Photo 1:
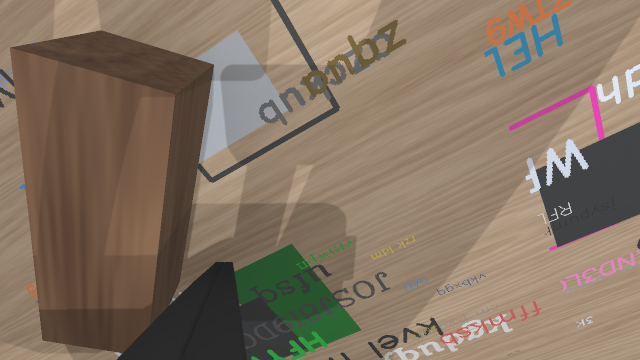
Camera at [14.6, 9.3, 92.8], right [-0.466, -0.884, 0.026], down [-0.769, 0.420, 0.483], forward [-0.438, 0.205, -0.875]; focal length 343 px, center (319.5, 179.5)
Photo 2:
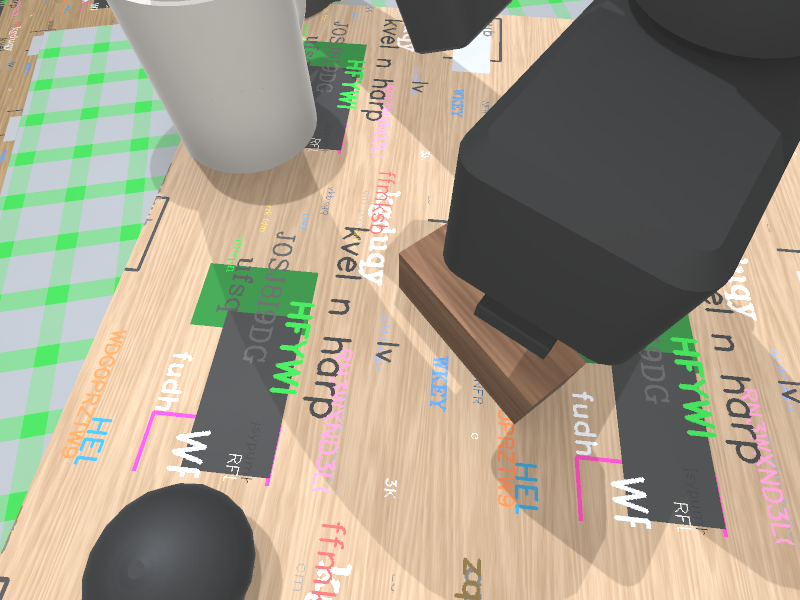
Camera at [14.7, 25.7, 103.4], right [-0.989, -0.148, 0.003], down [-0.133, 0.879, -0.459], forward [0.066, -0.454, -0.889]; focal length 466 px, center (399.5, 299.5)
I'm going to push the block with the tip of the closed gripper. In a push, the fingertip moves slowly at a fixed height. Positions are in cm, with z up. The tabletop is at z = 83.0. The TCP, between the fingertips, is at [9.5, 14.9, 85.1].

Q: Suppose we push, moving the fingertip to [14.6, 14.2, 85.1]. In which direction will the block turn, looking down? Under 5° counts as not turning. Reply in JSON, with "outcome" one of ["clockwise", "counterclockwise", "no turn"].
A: {"outcome": "counterclockwise"}

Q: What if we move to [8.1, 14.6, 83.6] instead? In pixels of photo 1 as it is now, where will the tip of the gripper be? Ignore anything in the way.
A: [266, 260]

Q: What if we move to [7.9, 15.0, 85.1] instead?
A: [254, 299]

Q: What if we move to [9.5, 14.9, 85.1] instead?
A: [226, 267]
